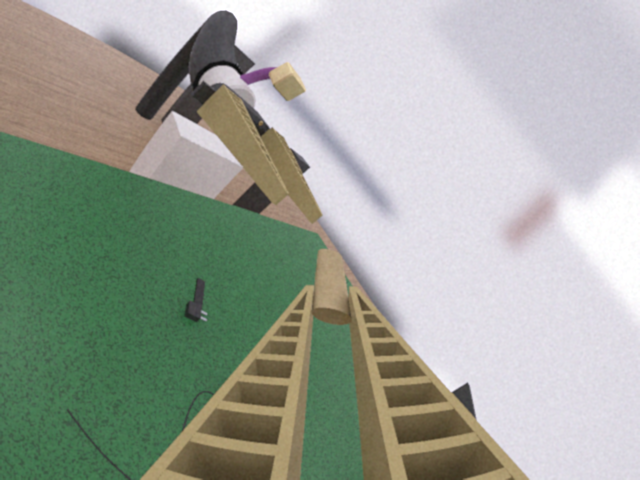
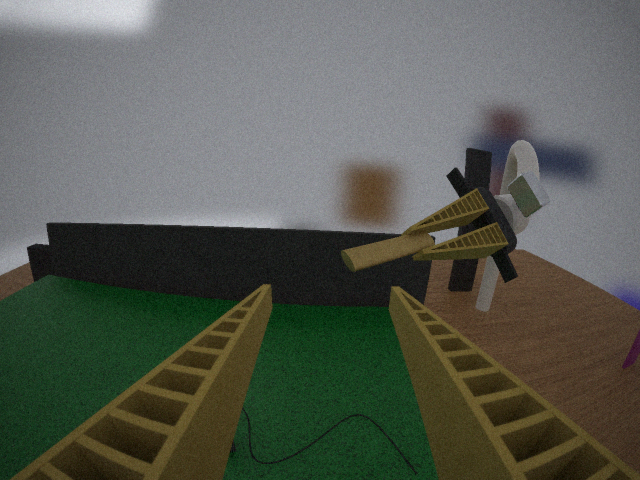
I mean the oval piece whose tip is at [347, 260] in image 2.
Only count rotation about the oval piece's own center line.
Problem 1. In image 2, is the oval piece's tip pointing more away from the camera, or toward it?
Toward
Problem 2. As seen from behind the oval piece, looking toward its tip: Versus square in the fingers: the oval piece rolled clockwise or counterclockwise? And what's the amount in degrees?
Clockwise, 15 degrees
